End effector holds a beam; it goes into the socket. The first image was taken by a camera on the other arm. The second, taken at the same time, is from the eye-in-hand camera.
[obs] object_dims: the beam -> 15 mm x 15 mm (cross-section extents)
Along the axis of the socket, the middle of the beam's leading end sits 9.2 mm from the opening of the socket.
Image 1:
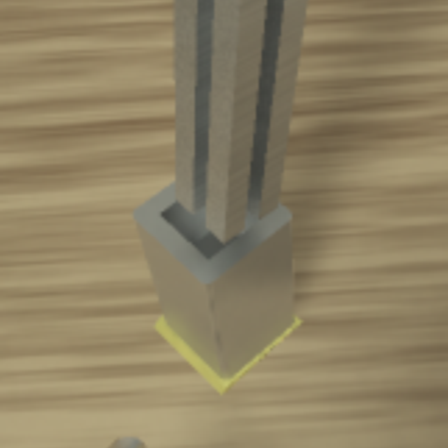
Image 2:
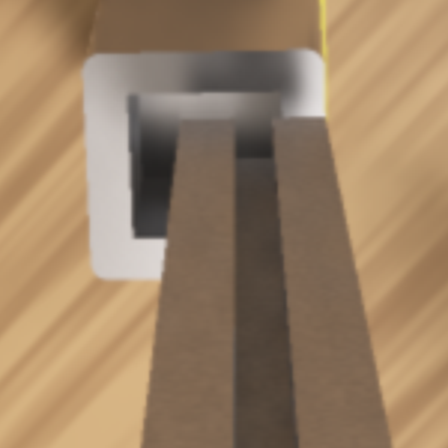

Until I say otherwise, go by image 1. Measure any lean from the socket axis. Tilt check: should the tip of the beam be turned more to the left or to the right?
right

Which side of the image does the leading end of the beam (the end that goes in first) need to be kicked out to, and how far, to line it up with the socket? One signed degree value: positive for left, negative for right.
-8°

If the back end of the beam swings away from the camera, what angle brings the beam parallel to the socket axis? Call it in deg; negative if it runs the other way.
-4

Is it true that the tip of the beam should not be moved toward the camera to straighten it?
Yes

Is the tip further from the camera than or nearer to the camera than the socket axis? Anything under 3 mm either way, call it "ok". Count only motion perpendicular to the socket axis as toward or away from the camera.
Nearer

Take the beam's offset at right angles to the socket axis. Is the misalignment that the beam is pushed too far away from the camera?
No

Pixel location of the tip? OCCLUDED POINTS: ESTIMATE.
(227, 203)

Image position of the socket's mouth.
(212, 214)

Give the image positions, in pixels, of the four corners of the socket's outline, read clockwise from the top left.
(159, 214), (216, 172), (265, 215), (208, 260)

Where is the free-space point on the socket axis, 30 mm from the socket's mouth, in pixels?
(197, 124)

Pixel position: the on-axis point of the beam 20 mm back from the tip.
(231, 134)

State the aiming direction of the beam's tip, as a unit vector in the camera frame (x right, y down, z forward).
[-0.14, 0.58, 0.80]

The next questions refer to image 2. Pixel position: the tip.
(254, 189)

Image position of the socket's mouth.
(206, 166)

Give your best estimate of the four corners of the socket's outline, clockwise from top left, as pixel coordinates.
(126, 94), (281, 91), (284, 236), (132, 239)

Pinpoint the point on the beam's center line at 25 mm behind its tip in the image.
(256, 240)

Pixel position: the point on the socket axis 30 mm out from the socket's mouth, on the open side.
(198, 267)

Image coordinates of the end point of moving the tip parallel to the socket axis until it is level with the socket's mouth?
(255, 160)

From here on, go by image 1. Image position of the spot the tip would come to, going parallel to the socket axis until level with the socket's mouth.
(230, 227)

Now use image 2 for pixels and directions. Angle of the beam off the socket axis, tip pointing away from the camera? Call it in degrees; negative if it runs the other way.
8

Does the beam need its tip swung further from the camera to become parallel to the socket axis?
No
